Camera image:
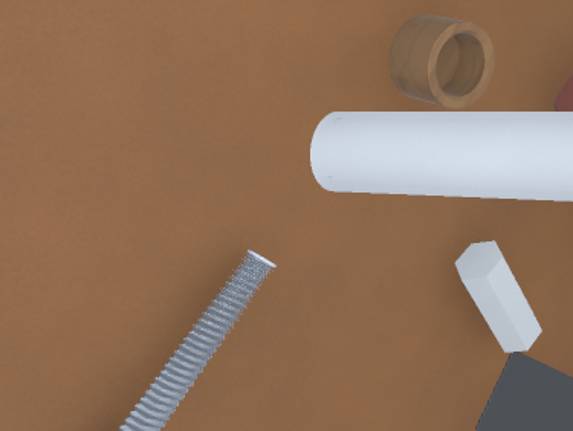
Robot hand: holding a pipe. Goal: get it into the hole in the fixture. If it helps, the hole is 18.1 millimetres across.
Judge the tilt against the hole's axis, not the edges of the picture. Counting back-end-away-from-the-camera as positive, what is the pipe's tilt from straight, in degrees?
15 degrees

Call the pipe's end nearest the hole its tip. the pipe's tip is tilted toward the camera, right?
yes

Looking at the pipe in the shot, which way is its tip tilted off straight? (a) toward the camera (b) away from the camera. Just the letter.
a

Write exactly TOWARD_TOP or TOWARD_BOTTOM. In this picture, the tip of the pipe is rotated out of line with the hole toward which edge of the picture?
TOWARD_BOTTOM

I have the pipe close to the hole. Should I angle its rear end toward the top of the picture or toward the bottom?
Bottom

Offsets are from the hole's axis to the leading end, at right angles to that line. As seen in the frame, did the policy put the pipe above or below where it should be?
Below

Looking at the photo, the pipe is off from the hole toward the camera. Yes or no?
Yes
